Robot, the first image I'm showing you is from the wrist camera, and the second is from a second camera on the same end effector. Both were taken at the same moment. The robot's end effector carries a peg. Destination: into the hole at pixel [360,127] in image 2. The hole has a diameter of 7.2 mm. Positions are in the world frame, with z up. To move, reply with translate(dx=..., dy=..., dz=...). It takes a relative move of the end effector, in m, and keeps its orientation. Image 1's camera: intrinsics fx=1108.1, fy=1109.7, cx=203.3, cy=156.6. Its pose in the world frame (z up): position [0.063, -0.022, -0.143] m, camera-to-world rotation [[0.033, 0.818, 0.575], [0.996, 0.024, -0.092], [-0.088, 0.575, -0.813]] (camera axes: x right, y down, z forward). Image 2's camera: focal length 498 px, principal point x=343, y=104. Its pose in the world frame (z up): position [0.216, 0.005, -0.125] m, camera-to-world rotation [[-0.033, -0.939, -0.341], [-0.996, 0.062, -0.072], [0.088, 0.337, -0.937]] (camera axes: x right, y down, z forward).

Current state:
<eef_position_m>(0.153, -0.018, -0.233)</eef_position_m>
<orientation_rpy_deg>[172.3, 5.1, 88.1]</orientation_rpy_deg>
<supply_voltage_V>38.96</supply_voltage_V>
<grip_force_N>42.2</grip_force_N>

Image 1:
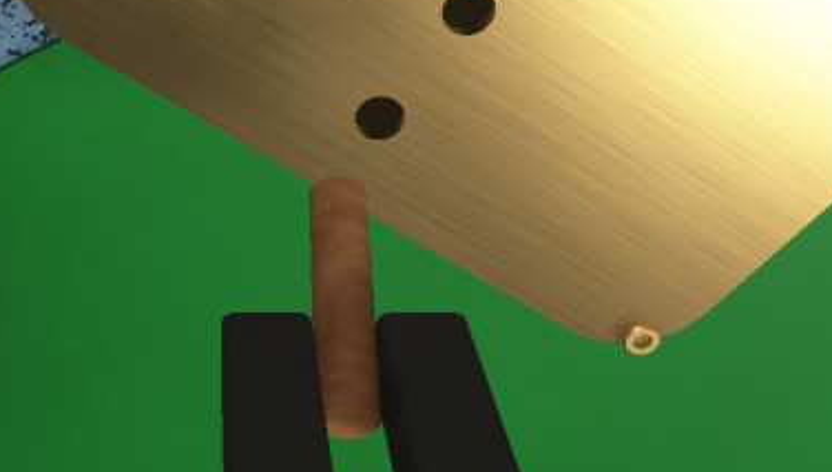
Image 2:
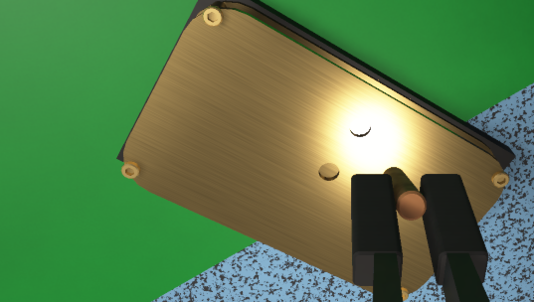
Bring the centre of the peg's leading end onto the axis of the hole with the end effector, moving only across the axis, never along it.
translate(dx=0.004, dy=0.008, dz=0.000)

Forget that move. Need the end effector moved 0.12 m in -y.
translate(dx=0.000, dy=-0.120, dz=0.000)
